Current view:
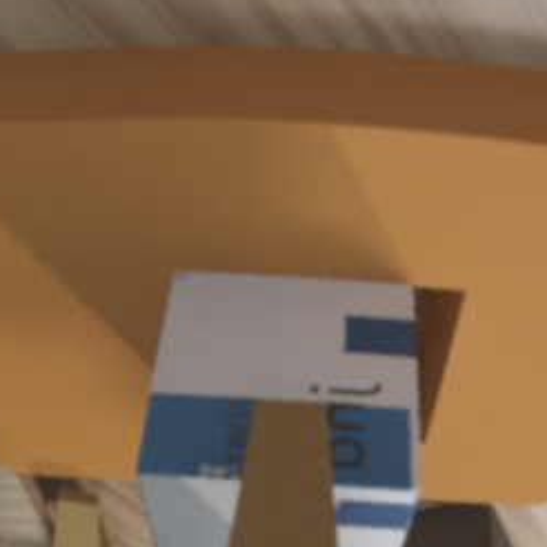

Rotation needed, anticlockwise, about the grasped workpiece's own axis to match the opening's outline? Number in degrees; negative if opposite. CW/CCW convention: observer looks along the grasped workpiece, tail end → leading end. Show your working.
Across its leading end, its midline runs from (186, 346) to (395, 359)
Matched to the opening, that would run from (186, 347) to (395, 359)
So it's rolled about 0°
=> 0
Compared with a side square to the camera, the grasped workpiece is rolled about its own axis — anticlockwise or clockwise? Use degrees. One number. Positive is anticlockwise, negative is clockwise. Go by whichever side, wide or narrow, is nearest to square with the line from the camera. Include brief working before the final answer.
Across its leading end, its midline runs from (186, 346) to (395, 359)
Square to the camera, that would run from (186, 345) to (395, 361)
So it's rolled about 1° anticlockwise
=> 1
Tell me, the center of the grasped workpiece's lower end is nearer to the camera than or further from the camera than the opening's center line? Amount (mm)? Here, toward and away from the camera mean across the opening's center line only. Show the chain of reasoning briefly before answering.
Leading end at (290, 352), opening at (323, 367)
Gap along the axis ≈ 0.1 mm
Pushed straight in, it lands at (290, 351)
Its miss has a component of 13.1 px nearer to the camera
Scale that way ≈ 3.49 px/mm
Offset = 13.1 / 3.49 = 3.8 mm
=> nearer, 3.8 mm
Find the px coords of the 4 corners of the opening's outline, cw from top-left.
(193, 273), (466, 290), (425, 443), (209, 429)
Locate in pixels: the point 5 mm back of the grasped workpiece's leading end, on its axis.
(289, 373)
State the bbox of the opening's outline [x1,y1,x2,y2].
[193, 273, 466, 443]
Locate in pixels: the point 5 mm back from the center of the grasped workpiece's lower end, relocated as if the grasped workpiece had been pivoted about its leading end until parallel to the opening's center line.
(289, 373)
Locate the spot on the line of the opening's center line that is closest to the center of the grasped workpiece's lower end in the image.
(323, 367)
